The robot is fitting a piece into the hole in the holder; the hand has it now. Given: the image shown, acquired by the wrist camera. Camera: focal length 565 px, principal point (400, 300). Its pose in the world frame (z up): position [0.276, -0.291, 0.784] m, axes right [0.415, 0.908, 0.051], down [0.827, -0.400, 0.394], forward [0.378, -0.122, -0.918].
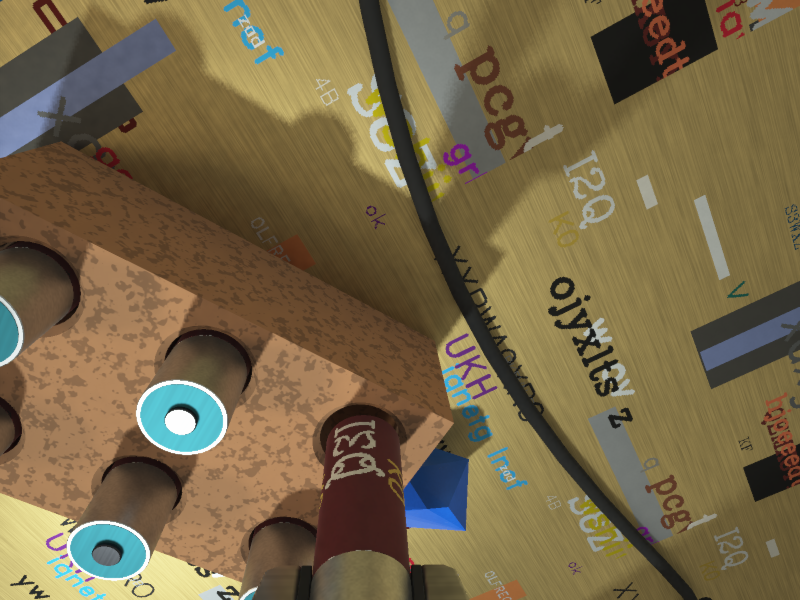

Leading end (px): (363, 444)
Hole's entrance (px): (359, 442)
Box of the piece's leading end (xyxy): [326, 414, 399, 473]
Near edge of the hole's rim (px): (360, 408)
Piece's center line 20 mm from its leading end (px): (362, 494)
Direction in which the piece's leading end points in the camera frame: [-0.05, -0.39, 0.92]
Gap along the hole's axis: 1.2 mm
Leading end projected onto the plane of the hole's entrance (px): (363, 442)
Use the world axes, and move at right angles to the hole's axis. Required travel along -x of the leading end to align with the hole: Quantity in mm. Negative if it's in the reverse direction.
0.4
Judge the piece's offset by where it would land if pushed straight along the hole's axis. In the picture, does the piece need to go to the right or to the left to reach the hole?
It needs to go to the left.
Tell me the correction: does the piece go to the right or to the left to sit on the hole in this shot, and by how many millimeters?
To the left, 1.0 millimeters
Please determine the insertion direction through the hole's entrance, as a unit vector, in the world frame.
[0.00, 0.00, -1.00]
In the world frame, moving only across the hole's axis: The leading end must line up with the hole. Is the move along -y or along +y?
-y
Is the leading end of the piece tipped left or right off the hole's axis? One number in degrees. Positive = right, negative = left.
0
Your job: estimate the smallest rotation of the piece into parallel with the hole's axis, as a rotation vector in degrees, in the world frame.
[0, 0, 0]
